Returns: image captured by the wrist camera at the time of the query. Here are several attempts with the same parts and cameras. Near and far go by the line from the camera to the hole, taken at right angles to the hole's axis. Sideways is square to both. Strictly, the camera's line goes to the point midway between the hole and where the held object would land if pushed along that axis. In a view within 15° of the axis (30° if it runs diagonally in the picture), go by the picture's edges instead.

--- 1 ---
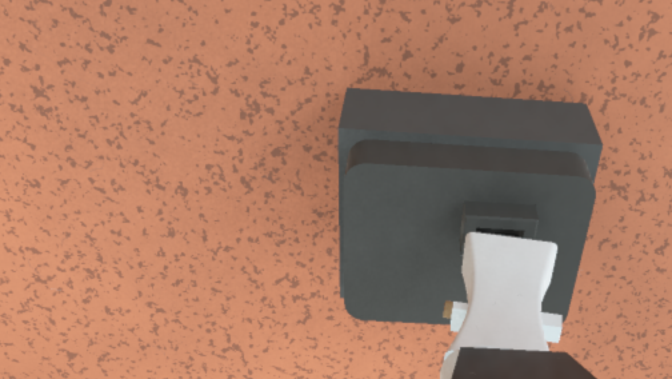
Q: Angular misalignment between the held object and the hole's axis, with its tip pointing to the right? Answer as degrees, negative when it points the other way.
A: 8
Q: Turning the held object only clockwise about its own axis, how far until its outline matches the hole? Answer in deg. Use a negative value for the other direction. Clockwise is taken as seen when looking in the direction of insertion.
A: 0
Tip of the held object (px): (510, 243)
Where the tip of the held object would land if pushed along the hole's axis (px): (509, 238)
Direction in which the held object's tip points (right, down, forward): [0.13, -0.64, 0.76]

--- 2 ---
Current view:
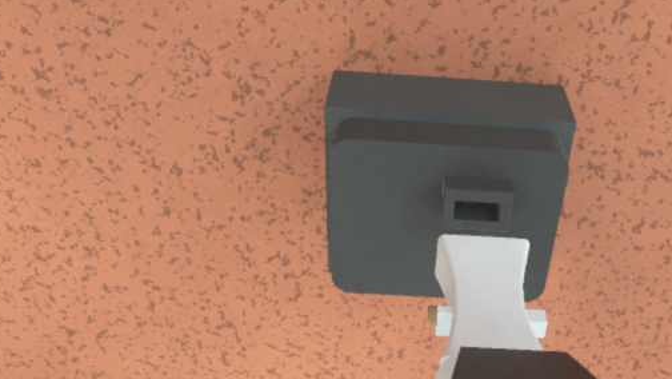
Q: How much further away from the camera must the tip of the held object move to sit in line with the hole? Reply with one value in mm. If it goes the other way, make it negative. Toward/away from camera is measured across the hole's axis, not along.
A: 0
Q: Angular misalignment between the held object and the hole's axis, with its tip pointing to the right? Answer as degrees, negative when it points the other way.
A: 0
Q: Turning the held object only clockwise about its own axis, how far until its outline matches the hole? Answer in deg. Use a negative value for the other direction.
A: 0
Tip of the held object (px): (479, 242)
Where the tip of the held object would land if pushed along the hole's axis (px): (476, 211)
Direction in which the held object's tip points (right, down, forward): [0.00, -0.64, 0.77]

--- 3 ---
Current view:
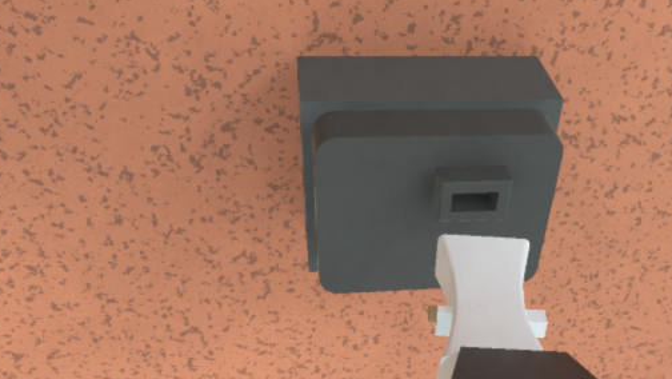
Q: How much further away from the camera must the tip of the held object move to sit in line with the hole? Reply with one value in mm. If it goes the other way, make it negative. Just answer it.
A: -4
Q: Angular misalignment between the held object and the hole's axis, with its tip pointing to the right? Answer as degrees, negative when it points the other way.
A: 7
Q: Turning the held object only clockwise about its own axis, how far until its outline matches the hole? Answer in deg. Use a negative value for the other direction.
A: 0
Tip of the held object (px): (479, 242)
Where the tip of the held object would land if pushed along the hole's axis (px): (471, 218)
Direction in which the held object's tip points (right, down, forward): [0.00, -0.64, 0.77]

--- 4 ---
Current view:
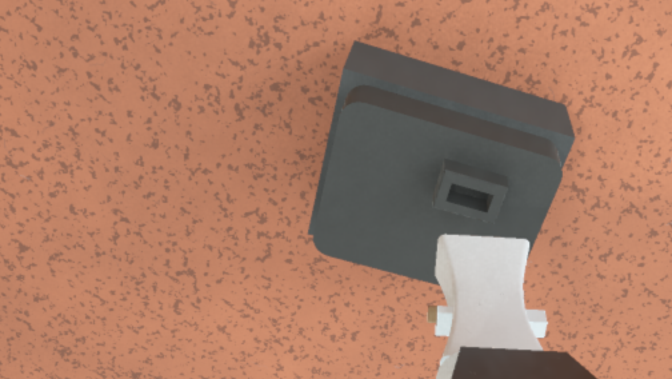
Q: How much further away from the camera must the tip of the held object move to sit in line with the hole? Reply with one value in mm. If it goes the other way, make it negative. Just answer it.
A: 0
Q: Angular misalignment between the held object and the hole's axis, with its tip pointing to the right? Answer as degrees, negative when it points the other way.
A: -2
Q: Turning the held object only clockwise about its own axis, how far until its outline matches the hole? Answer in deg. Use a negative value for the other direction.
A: 12
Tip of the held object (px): (479, 242)
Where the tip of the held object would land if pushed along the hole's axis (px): (478, 198)
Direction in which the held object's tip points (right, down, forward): [0.00, -0.64, 0.77]

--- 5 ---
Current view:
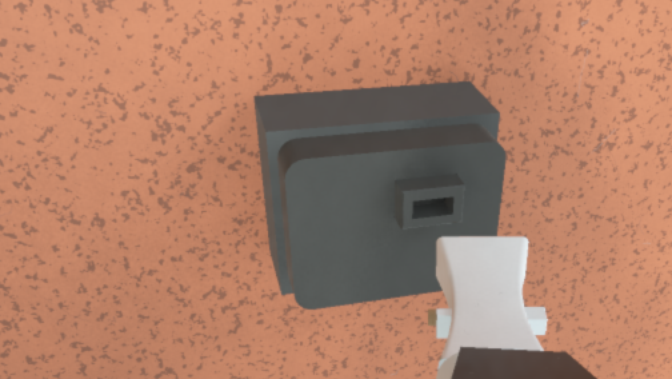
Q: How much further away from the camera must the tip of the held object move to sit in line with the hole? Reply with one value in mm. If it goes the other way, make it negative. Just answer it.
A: 2
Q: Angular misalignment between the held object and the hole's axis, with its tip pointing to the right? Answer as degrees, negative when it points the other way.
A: 15
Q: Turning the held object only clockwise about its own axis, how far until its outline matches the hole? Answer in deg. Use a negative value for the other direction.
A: 3
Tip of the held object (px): (479, 242)
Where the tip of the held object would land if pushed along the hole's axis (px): (444, 190)
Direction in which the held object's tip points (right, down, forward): [0.00, -0.64, 0.77]

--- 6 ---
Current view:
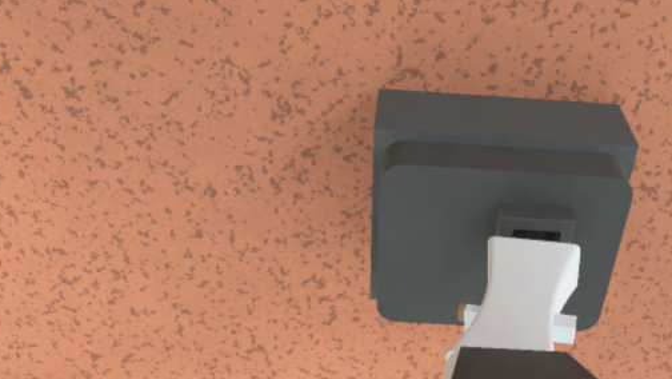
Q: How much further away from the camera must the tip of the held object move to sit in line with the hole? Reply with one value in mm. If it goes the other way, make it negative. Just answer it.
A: 0
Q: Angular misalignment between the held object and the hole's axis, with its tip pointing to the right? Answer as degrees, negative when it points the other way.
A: 14
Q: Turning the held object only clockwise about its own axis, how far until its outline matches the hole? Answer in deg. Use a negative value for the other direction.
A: 7
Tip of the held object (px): (537, 247)
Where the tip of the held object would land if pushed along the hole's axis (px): (535, 240)
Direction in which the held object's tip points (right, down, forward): [0.25, -0.62, 0.74]

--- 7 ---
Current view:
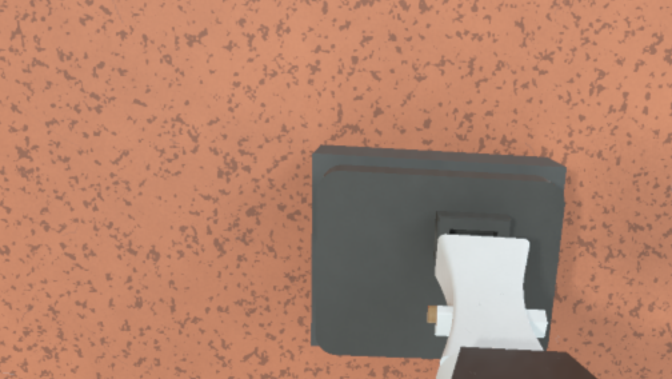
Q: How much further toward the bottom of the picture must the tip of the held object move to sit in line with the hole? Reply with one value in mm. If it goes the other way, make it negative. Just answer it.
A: 0
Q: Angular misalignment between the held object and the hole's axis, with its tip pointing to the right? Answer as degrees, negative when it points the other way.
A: 3
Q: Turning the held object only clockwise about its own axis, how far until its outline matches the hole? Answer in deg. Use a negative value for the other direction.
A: 0
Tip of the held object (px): (479, 242)
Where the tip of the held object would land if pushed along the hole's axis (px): (479, 241)
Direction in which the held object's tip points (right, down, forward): [0.00, -0.64, 0.77]

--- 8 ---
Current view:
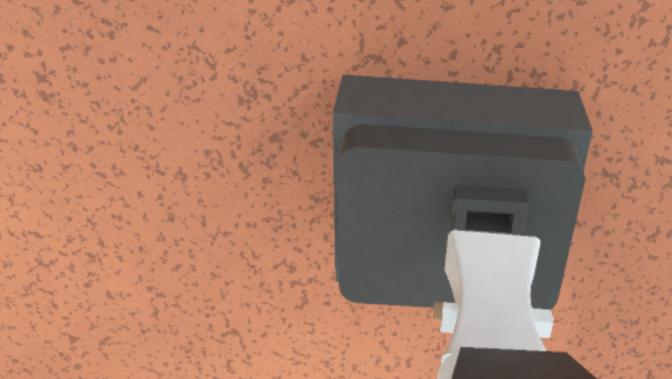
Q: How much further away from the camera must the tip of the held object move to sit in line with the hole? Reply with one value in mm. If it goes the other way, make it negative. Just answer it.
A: 0
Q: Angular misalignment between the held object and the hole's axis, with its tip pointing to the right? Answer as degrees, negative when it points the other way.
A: 2
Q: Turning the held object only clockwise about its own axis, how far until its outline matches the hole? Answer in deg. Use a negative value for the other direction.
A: 0
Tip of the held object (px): (491, 239)
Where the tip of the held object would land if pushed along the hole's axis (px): (489, 221)
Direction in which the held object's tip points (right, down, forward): [0.05, -0.66, 0.75]
